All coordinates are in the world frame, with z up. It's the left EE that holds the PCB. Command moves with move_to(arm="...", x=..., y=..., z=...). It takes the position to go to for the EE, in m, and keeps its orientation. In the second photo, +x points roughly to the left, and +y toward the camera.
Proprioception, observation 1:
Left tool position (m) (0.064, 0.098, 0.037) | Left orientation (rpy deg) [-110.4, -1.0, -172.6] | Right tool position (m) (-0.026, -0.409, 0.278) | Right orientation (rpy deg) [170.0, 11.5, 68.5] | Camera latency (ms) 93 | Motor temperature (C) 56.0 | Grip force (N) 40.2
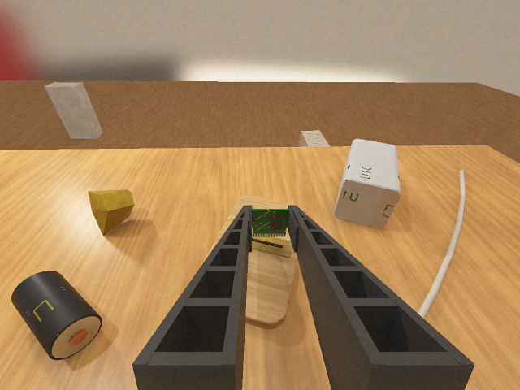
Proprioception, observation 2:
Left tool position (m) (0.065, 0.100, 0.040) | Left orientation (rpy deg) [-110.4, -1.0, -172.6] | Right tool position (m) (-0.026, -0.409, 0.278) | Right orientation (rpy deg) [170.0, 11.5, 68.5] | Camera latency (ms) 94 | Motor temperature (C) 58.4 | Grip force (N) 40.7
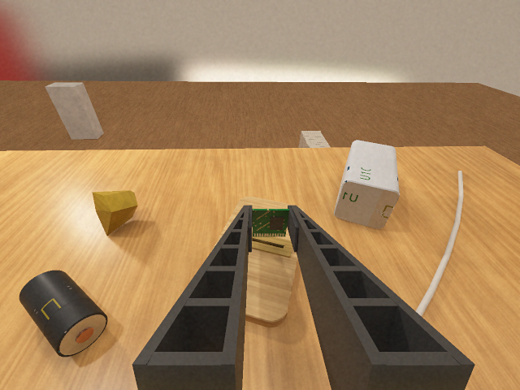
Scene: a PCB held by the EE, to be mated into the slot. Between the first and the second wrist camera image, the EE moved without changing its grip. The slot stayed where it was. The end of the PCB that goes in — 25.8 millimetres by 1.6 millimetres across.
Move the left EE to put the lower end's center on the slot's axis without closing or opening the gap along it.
move_to(arm="left", x=0.066, y=0.099, z=0.040)

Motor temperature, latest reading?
58.4 C

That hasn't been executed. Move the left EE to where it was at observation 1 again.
move_to(arm="left", x=0.064, y=0.098, z=0.037)
